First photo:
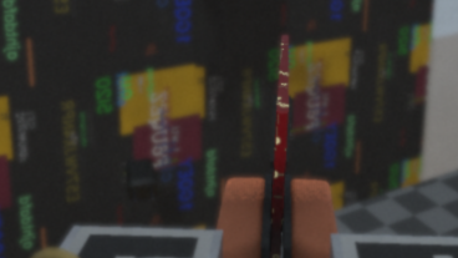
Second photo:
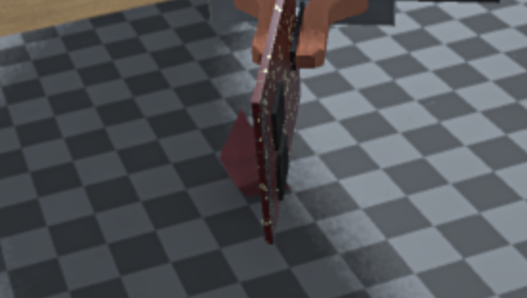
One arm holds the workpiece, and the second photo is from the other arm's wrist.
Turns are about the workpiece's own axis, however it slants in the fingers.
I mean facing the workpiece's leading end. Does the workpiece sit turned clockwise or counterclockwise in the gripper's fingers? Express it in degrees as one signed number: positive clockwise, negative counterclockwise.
-1.5
